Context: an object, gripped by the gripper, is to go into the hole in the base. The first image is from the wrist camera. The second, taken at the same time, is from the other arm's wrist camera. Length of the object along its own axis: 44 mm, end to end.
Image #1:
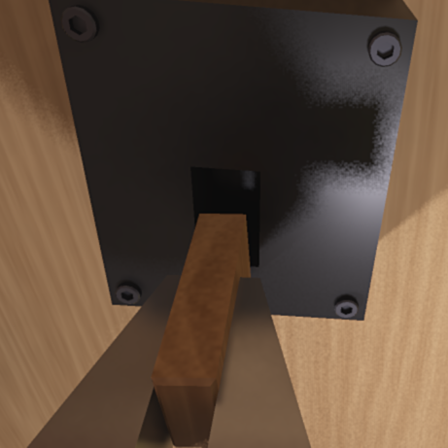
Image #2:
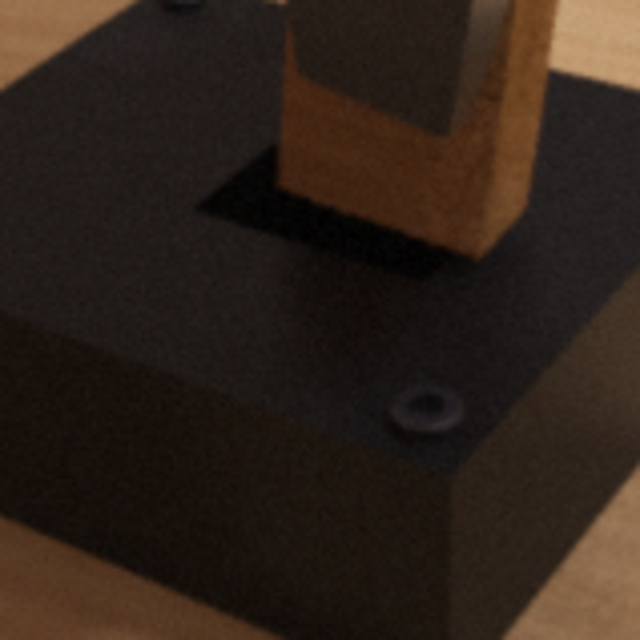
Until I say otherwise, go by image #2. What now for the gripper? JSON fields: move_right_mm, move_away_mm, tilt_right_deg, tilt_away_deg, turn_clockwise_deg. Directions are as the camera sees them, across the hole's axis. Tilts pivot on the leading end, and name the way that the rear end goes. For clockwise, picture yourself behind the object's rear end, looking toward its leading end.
{"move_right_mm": -5.7, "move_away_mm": 3.1, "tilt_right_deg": -5, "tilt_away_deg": 2, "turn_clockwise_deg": 3}

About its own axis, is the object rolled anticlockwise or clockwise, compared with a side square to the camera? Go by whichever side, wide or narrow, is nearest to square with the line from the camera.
clockwise
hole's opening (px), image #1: (227, 220)
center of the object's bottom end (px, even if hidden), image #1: (227, 247)
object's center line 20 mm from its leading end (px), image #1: (214, 312)
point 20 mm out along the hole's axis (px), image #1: (210, 274)
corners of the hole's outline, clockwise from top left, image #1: (190, 166), (260, 171), (259, 267), (197, 263)
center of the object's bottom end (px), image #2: (400, 204)
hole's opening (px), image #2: (344, 209)
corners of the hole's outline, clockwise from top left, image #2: (190, 210), (273, 142), (501, 207), (423, 283)
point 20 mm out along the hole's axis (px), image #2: (339, 28)
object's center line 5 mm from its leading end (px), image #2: (405, 161)
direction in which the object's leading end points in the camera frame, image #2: [-0.03, 0.74, 0.67]
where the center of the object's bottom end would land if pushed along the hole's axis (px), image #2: (400, 223)
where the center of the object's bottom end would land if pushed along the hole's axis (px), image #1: (229, 242)

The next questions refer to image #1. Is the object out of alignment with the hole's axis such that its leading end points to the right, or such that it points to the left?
left

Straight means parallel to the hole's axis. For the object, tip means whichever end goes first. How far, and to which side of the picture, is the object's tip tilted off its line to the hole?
2° to the left
